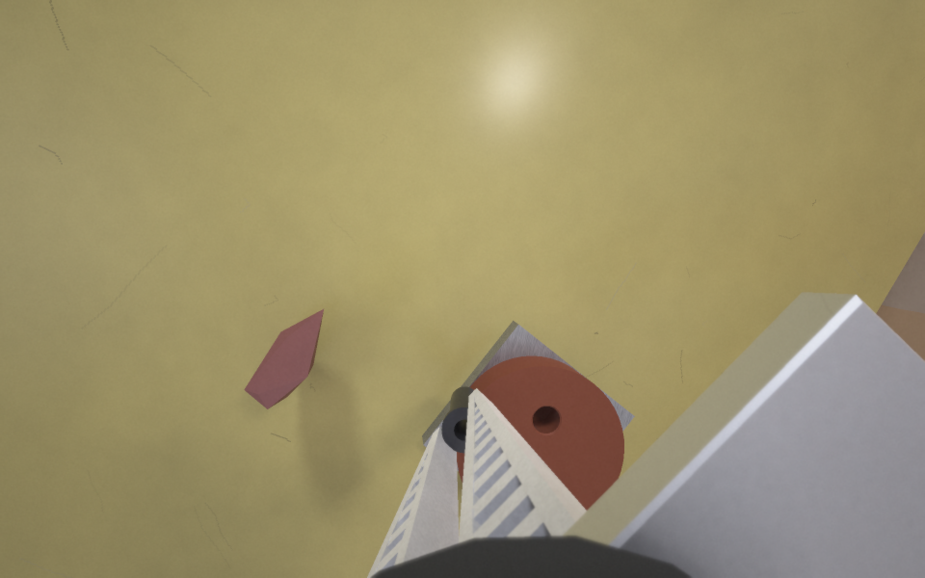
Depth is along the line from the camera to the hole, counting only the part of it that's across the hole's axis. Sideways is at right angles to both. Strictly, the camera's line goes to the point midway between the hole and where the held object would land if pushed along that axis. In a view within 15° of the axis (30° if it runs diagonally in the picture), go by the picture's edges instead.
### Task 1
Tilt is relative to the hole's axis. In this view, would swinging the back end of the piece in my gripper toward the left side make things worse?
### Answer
Yes
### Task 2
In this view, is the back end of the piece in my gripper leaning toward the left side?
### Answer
Yes
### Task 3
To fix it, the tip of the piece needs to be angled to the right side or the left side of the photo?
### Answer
It needs to be angled to the left side.
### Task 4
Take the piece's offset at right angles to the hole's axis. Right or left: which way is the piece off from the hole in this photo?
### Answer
It's off to the left.
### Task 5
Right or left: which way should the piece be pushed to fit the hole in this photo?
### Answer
It should be pushed to the right.
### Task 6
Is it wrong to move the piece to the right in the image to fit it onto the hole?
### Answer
No
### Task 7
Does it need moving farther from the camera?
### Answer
Yes.
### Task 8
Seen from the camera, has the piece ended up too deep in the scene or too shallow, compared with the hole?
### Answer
Too shallow
